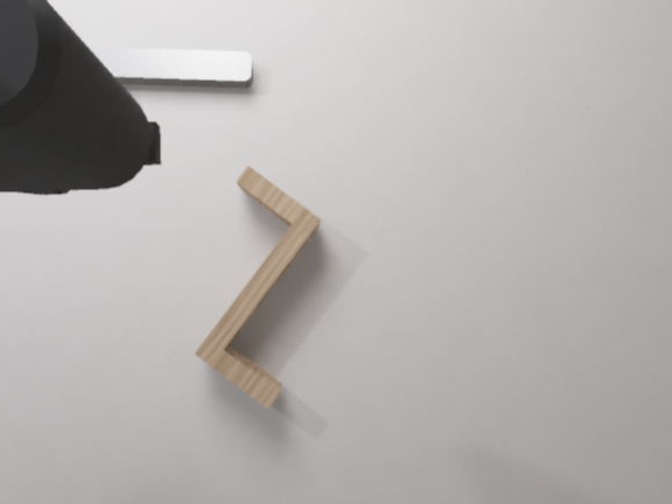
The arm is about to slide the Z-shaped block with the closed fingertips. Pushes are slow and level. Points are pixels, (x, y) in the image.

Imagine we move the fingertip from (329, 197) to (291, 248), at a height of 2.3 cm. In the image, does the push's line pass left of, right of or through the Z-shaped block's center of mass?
Through it

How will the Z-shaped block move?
It slides along with almost no turn.
